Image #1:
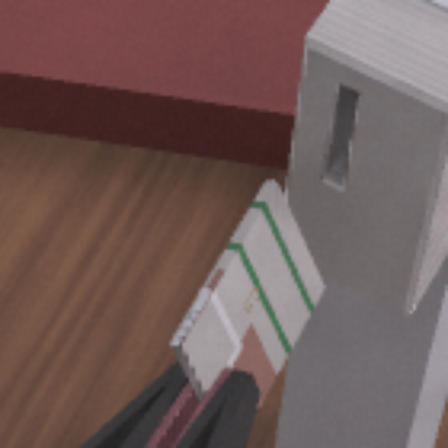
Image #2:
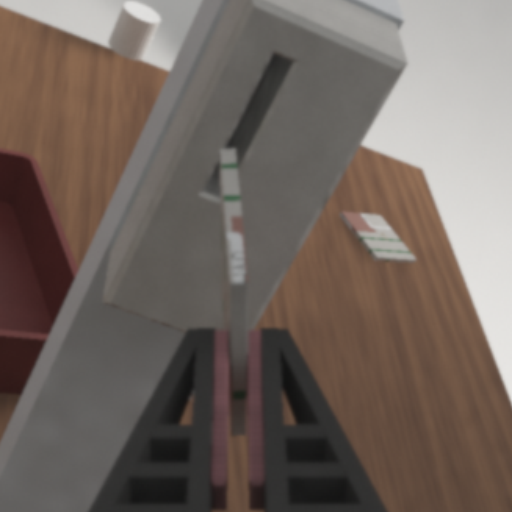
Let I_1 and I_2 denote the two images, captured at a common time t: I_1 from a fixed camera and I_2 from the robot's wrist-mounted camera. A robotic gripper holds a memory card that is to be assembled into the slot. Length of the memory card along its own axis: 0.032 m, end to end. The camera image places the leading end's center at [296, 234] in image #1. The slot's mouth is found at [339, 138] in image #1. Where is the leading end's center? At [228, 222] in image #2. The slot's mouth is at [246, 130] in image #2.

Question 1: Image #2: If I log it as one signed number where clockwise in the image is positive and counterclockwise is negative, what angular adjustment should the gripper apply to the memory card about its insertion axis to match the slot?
25°
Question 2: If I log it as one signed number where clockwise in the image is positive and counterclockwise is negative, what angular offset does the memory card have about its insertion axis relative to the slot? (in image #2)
-25°
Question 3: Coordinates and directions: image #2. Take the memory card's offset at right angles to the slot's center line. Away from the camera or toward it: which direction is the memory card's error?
Away from the camera.
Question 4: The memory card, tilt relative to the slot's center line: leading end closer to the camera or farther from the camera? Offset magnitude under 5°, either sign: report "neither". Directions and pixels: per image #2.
neither
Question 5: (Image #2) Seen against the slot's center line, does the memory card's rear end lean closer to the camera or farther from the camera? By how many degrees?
1° farther
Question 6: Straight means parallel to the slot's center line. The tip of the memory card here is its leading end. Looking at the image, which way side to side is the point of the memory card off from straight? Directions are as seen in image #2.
Left
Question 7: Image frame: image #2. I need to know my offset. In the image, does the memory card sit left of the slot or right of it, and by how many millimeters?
Left of it, 2.8 mm
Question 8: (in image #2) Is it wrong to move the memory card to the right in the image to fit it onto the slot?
No
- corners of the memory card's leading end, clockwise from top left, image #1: [266, 179], [278, 181], [325, 286], [314, 284]
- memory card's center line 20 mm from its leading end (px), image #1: [239, 334]
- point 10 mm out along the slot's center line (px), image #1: [309, 184]
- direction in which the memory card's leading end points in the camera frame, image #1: [0.46, -0.65, 0.60]
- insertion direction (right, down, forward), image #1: [0.51, -0.63, 0.58]
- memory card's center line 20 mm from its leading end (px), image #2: [234, 304]
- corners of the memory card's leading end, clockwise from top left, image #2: [219, 148], [235, 147], [235, 290], [221, 290]
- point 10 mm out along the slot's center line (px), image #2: [247, 162]
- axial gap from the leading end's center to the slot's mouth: 13.9 mm
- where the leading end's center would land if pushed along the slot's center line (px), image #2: [228, 175]
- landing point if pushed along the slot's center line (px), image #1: [338, 170]
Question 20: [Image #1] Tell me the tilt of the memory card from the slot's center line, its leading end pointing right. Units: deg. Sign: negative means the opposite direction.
-3
